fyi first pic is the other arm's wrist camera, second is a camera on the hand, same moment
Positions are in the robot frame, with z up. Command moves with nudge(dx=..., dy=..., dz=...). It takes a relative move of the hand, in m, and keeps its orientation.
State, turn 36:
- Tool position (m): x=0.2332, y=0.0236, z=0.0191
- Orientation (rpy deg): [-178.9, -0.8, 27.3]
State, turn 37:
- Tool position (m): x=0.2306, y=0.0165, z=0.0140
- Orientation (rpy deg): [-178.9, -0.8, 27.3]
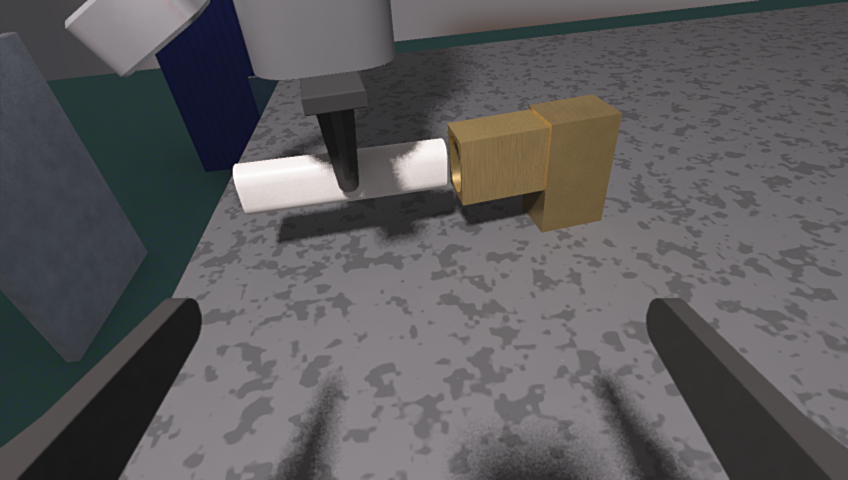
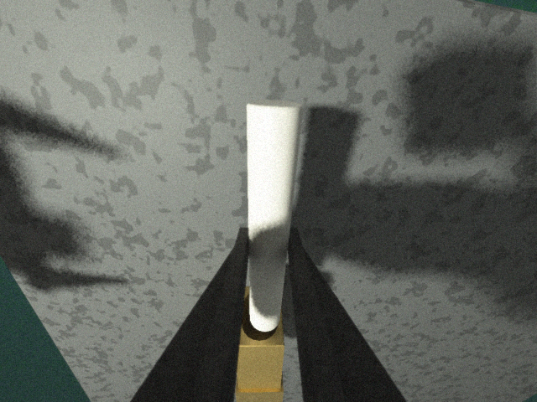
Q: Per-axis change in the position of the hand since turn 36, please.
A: x=-0.0026, y=-0.0071, z=-0.0051
